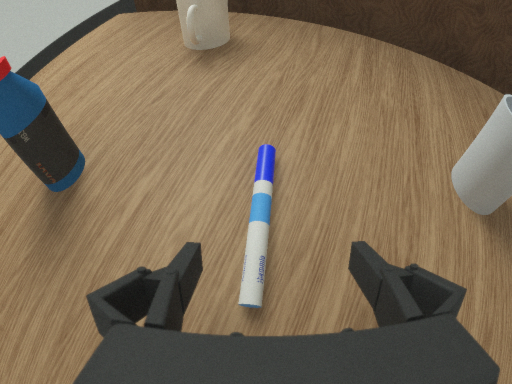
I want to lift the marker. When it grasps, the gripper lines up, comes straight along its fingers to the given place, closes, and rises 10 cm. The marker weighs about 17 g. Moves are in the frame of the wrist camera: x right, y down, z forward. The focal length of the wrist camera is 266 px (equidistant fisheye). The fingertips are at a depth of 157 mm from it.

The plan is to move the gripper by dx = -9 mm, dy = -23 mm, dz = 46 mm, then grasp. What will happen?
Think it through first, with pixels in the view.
Open fingertips: (201, 214) and (319, 214)
Their height above the table: 14 mm
Way in: clear.
The fingers overlap it by 12 mm from their tips.
Width at the pads: 15 mm
Once gripped, the pads press on it about 5° from head-on.
Weight: about 17 g
Center of mass: (260, 216)
The pads can hold that.
Answer: It's held firmly, and lifts cleanly.

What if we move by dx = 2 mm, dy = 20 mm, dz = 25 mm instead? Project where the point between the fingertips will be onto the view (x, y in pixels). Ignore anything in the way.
(276, 275)
